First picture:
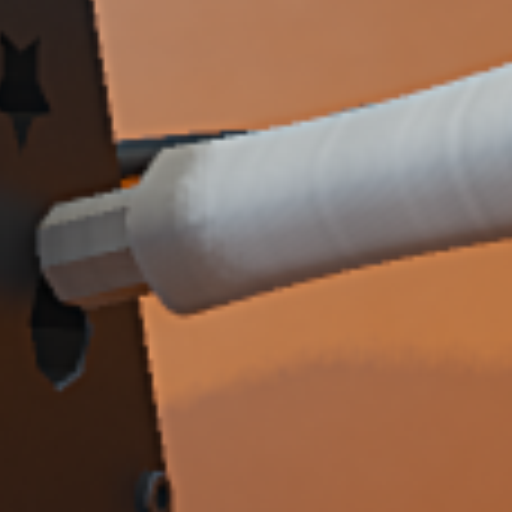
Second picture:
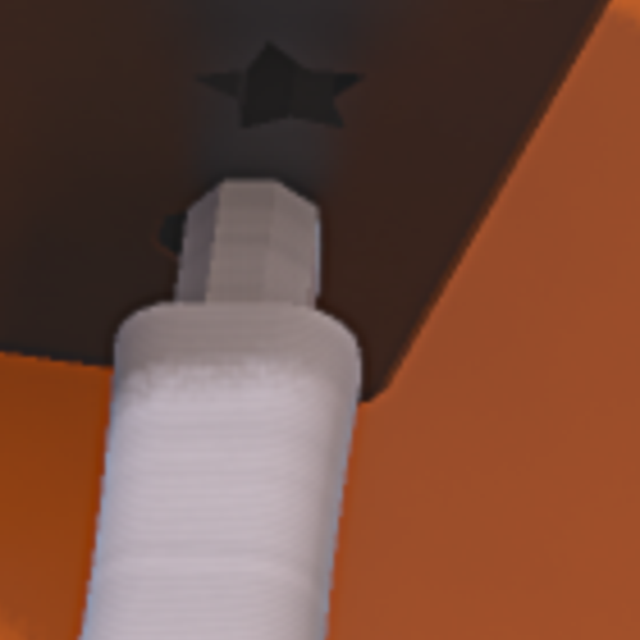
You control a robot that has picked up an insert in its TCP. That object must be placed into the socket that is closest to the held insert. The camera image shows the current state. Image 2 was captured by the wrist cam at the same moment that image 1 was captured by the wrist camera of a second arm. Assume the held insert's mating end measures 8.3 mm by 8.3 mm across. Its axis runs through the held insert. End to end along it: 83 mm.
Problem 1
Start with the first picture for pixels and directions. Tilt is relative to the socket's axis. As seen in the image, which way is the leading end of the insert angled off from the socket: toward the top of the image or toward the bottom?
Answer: bottom
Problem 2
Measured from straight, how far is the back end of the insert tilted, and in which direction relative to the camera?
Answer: 7°, toward the camera
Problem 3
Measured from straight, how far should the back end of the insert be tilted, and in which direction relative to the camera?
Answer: 7°, away from the camera
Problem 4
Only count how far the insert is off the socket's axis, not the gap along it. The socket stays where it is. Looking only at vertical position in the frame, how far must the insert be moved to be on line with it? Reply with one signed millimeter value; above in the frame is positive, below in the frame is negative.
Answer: -5.7 mm
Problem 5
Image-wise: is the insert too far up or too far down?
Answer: Too far up
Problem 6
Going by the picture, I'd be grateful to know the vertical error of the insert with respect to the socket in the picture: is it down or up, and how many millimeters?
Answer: Up, 5.7 mm
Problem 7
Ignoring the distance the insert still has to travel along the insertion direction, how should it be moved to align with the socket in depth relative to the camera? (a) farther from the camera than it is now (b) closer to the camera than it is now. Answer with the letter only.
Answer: a
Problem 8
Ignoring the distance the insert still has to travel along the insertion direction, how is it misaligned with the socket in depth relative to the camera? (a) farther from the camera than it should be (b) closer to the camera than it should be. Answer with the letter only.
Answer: b
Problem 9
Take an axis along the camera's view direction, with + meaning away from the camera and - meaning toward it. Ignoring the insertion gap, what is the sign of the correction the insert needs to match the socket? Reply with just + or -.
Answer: +
